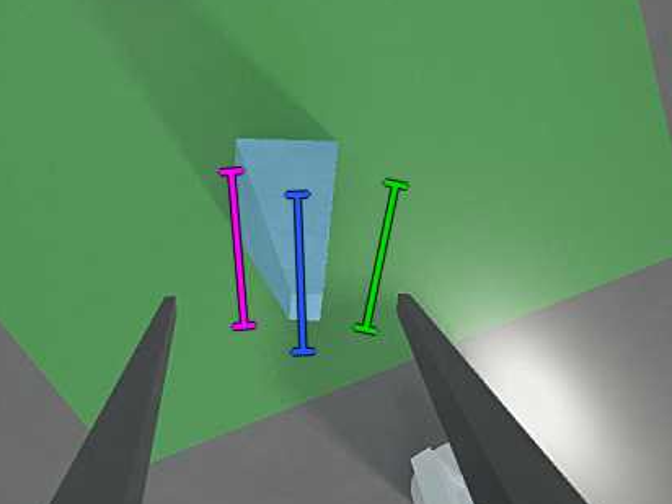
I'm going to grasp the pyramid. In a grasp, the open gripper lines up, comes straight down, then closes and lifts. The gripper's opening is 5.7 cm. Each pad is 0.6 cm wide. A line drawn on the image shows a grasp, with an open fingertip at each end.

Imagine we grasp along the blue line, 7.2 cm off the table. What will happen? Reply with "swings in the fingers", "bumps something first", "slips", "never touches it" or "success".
success
